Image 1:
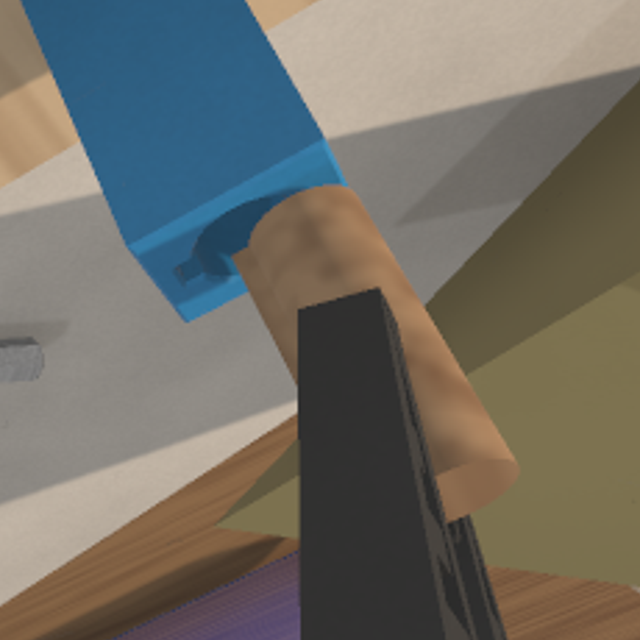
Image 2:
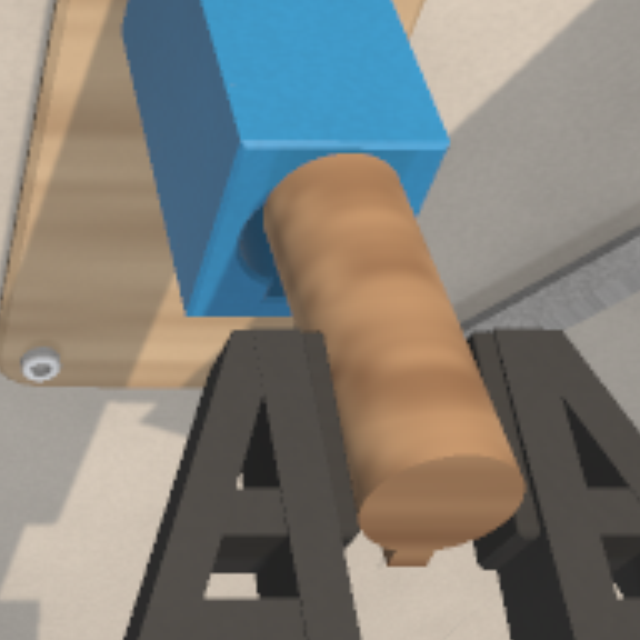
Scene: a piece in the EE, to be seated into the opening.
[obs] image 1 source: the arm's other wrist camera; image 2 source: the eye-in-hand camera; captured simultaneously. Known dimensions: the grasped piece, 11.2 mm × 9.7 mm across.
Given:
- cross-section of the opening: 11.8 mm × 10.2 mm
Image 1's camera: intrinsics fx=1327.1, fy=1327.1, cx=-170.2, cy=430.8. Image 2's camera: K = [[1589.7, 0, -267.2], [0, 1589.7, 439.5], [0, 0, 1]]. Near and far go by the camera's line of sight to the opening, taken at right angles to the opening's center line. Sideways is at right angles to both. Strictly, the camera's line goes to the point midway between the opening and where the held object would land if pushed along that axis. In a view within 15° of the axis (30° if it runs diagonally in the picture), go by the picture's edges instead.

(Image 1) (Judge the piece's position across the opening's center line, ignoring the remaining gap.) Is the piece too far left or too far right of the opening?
right
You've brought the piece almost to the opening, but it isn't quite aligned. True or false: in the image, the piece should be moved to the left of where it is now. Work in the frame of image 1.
True
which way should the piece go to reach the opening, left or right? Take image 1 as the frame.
left
